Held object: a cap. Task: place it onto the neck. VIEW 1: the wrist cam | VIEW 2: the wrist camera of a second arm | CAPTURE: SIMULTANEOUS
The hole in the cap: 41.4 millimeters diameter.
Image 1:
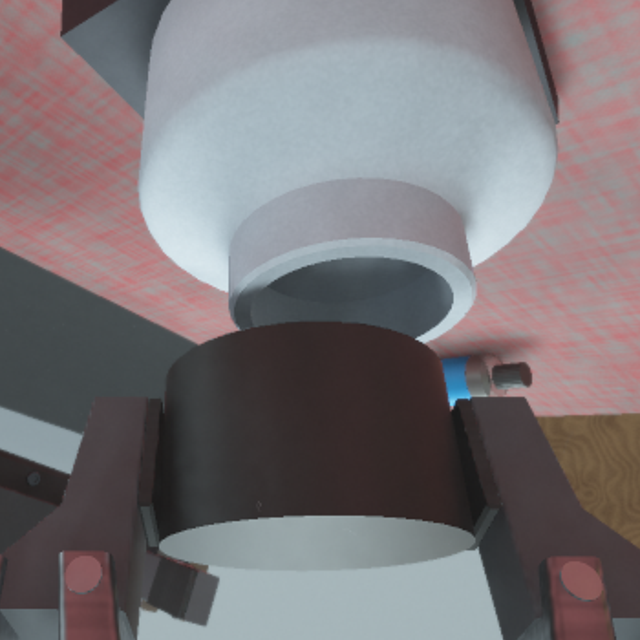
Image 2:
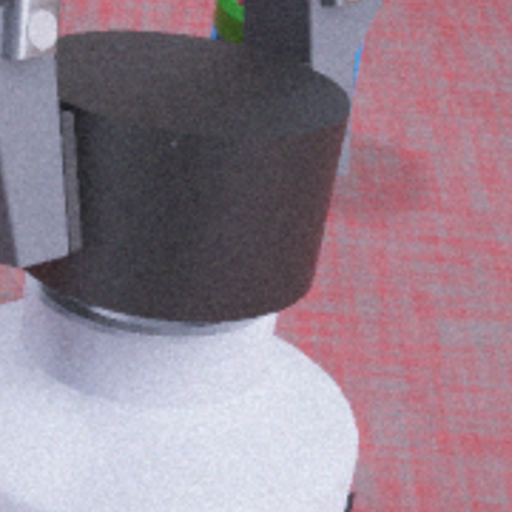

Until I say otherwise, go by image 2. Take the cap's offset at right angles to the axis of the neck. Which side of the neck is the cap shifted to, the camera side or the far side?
The camera side, 10.8 mm.

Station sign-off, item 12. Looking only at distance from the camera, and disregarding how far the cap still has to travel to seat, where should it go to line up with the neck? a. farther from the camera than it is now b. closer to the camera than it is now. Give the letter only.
a

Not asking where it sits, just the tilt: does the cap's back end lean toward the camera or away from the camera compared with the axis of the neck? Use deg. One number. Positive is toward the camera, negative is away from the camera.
0
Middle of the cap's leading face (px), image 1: (301, 383)
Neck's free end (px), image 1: (349, 311)
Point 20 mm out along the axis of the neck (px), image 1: (361, 429)
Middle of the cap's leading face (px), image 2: (158, 251)
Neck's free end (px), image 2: (153, 277)
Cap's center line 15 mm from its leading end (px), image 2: (173, 154)
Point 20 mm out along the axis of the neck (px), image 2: (170, 158)
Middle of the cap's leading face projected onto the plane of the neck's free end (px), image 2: (150, 309)
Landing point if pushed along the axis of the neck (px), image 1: (298, 332)
